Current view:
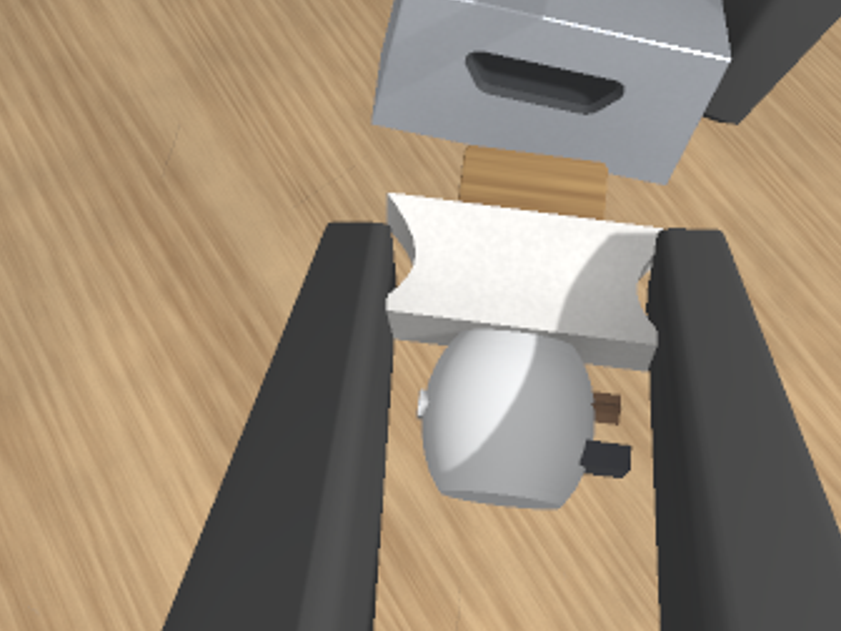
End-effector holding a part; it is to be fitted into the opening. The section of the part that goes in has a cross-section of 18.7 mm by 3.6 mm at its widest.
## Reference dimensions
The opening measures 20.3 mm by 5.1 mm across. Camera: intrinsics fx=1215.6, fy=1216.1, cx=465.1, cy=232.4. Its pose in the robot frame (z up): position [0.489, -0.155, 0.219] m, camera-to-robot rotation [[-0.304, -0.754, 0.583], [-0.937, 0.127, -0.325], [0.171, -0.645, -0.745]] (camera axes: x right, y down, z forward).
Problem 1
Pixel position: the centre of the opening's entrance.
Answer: (542, 85)
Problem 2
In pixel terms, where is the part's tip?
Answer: (535, 159)
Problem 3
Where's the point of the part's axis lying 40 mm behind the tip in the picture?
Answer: (504, 463)
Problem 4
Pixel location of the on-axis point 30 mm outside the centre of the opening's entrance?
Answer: (542, 250)
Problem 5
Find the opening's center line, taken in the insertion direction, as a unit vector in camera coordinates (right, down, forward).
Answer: [0.04, -0.73, 0.68]
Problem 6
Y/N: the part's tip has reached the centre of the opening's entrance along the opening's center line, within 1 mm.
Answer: no
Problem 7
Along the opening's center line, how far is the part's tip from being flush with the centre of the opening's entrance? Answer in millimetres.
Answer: 11 mm
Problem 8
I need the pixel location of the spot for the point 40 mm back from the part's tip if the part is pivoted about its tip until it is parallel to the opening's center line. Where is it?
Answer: (534, 414)
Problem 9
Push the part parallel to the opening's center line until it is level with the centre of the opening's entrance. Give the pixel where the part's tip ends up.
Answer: (535, 104)
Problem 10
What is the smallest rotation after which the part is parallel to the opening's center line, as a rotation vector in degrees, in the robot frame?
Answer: [7, 20, 1]
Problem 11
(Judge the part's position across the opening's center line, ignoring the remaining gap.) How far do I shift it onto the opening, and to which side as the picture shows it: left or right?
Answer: 1 mm to the right
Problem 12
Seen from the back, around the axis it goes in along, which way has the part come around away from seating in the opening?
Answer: Counterclockwise
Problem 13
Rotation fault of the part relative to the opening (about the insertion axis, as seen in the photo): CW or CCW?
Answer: CCW
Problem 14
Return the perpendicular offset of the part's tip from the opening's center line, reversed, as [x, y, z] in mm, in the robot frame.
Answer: [0.0, -0.2, 3.5]
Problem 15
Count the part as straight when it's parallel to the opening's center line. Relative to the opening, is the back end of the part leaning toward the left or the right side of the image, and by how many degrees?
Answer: Toward the left side, 5 degrees
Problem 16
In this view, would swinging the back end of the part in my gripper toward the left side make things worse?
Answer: Yes
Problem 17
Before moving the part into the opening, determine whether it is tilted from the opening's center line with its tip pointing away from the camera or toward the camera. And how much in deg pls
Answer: toward, 20 deg
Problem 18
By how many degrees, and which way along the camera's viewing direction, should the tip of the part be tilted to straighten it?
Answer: 20° away from the camera
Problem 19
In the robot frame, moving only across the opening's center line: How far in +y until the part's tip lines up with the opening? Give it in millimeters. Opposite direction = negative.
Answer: 0
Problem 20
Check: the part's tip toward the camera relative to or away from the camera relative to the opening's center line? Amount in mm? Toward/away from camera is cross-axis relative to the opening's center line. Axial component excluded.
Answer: away, 3 mm
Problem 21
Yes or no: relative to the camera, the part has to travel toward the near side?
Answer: Yes
